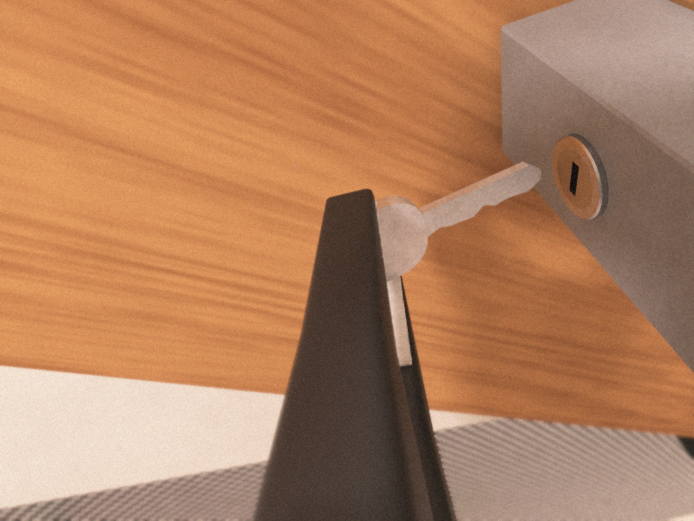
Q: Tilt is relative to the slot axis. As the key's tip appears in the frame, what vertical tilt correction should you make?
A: Tip tilted down
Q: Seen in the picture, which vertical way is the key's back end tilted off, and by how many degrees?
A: Down, 6°
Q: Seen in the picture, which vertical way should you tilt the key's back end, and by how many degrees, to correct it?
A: Up, 6°
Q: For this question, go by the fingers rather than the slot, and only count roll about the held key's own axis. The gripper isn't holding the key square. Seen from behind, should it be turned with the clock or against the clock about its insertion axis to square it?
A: It should be turned with the clock.
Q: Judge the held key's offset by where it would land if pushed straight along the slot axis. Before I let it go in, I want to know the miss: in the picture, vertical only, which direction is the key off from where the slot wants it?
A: Up
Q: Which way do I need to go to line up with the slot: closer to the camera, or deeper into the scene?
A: Deeper into the scene.
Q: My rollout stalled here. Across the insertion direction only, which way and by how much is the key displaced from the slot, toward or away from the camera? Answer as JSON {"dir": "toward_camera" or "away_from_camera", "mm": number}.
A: {"dir": "toward_camera", "mm": 2}
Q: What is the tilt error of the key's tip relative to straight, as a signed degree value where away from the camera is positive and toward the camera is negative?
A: +7°
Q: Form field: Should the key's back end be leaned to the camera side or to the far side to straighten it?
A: The back end should be leaned 7° to the far side.
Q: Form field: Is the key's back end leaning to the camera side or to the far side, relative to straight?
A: The back end leans 7° to the camera side.
